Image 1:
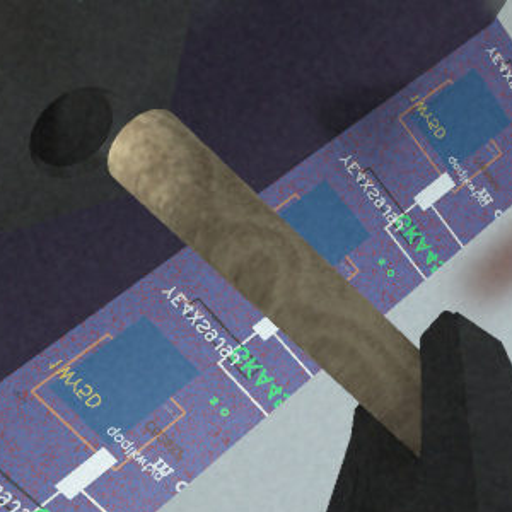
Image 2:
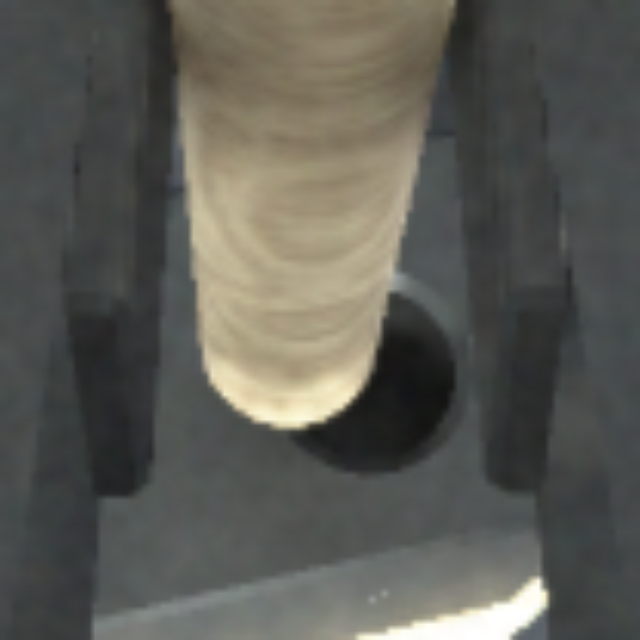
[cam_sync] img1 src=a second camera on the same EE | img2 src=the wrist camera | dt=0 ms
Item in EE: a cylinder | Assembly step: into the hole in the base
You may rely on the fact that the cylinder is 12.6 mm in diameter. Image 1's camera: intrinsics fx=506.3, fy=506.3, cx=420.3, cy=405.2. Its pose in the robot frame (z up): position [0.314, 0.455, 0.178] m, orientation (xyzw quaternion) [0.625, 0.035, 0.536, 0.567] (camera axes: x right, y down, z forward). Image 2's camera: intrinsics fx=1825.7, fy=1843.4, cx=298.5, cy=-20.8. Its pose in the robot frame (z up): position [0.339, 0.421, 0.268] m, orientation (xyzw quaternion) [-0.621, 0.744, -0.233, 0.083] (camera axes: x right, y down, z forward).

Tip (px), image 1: (144, 147)
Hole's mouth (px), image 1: (80, 135)
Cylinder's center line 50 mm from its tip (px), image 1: (395, 381)
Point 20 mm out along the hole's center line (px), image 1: (184, 229)
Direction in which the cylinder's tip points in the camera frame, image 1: [-0.72, -0.68, -0.13]
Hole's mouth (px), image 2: (369, 368)
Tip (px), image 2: (288, 336)
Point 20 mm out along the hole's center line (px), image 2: (380, 298)
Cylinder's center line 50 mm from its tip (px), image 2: (307, 51)
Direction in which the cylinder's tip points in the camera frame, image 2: [-0.02, 0.44, 0.90]
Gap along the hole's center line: 9.7 mm
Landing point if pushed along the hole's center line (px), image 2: (289, 368)
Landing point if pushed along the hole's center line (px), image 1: (91, 97)

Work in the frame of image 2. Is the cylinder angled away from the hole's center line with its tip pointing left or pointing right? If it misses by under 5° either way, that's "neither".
neither

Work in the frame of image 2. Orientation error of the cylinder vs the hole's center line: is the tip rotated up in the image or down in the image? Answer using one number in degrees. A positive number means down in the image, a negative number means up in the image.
1

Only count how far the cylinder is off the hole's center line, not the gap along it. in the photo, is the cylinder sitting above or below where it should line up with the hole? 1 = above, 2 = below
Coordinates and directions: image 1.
1

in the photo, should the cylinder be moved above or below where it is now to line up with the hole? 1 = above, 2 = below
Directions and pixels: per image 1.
2
